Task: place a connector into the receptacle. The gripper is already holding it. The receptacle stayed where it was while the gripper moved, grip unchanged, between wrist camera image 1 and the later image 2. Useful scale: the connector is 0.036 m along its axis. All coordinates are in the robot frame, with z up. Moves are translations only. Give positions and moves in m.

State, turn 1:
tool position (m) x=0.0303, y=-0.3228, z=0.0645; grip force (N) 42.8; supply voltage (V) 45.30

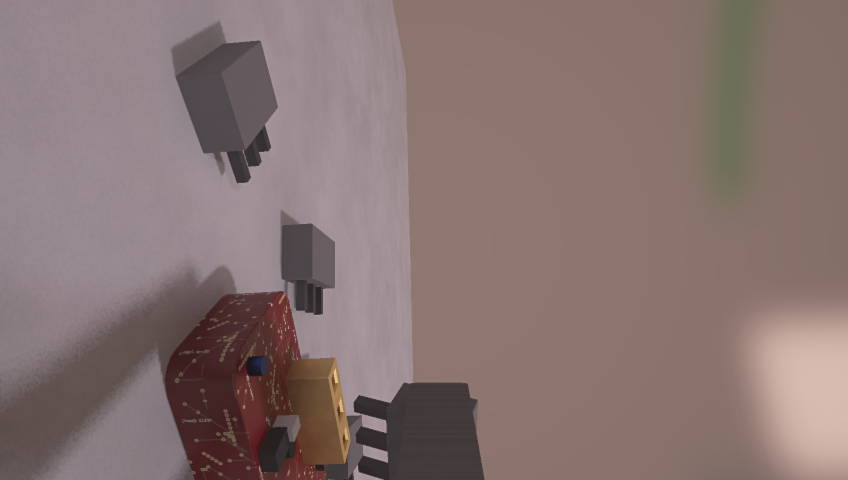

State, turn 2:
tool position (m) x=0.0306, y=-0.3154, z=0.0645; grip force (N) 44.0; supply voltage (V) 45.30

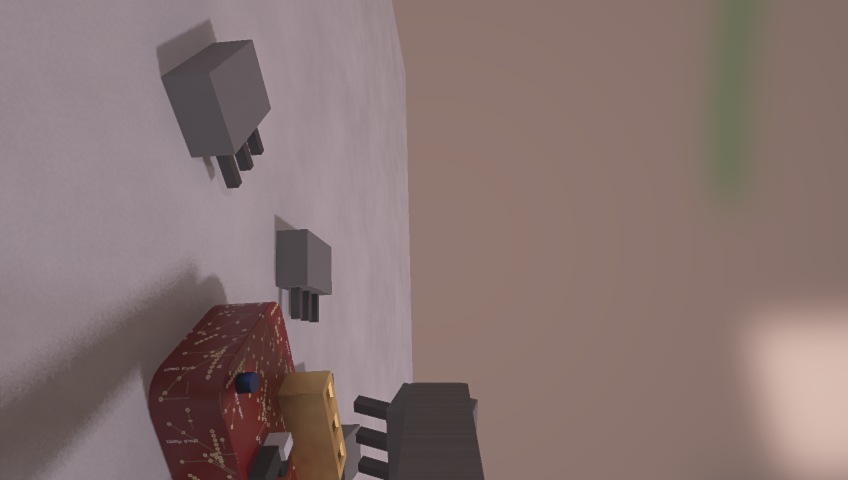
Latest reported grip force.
44.0 N

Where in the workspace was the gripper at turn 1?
x=0.0303, y=-0.3228, z=0.0645
